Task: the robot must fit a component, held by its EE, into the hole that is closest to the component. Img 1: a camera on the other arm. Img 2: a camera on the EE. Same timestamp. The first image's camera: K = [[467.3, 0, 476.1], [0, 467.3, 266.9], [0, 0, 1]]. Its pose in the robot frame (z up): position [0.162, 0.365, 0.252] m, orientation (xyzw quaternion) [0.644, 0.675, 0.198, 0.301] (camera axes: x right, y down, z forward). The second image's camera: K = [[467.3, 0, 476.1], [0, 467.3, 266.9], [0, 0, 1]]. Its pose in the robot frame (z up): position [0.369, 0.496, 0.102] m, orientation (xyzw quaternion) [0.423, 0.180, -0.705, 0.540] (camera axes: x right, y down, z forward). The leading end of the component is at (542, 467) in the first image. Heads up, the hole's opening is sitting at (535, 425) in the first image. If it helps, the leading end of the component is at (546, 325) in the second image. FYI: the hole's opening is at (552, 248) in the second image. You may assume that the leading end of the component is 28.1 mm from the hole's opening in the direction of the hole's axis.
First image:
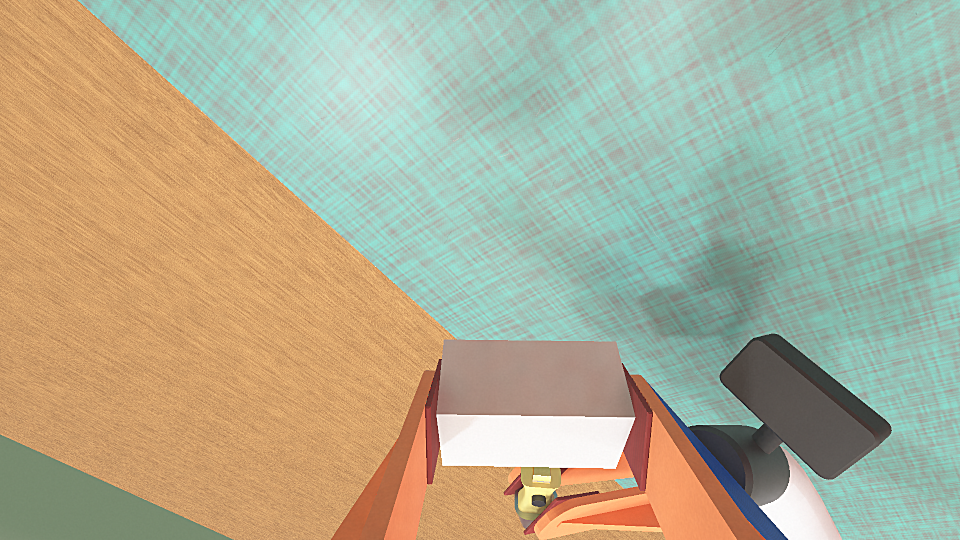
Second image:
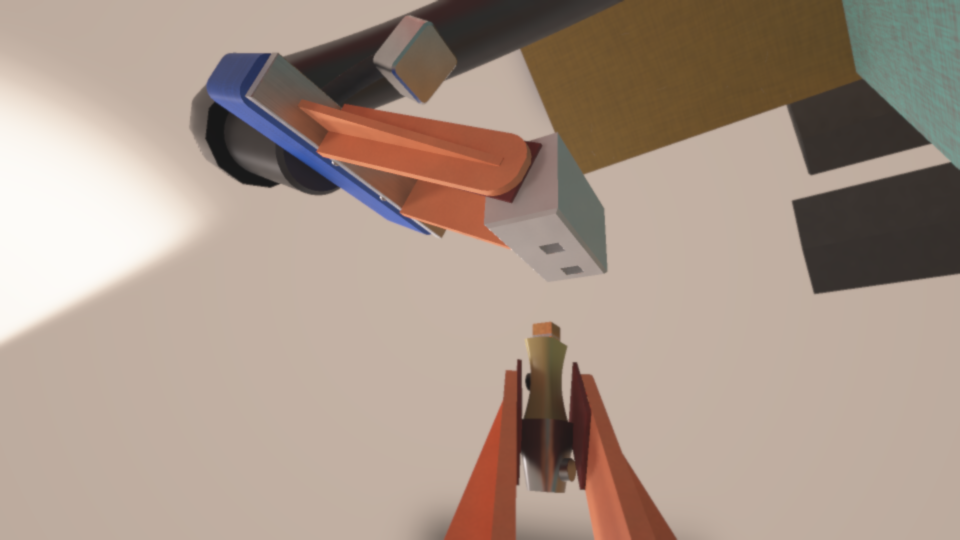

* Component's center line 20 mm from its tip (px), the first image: (537, 492)
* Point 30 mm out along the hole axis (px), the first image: (529, 469)
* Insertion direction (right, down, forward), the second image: [0.06, -0.91, 0.40]
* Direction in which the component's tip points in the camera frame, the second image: [0.06, -0.91, 0.40]
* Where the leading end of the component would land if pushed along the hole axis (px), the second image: (546, 243)
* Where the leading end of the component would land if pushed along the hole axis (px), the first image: (549, 425)

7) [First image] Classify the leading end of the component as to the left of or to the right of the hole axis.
Right

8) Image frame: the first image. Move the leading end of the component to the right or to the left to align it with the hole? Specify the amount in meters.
0.0044 m left

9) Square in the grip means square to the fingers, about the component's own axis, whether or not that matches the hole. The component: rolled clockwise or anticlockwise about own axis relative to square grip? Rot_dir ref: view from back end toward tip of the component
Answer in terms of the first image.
Anticlockwise
